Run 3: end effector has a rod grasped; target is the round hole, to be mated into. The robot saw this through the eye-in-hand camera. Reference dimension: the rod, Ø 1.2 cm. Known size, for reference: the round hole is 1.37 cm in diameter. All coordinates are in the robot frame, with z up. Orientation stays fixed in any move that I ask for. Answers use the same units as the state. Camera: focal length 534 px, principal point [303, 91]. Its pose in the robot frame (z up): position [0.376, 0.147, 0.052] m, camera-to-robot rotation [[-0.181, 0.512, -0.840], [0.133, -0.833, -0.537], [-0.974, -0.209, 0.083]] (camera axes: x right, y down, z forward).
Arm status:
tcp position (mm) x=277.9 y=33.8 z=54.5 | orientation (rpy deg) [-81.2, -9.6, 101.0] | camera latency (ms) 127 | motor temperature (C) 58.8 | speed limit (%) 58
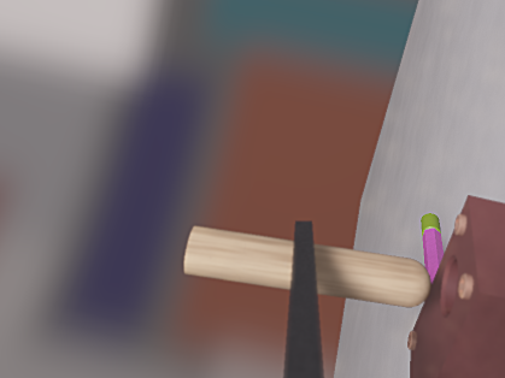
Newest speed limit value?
58%

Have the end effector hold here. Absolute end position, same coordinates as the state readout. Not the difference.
x=277.9 y=33.8 z=54.5

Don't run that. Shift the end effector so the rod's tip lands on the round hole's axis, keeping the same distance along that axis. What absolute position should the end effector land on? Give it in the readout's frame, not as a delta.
x=278.7 y=36.4 z=54.5
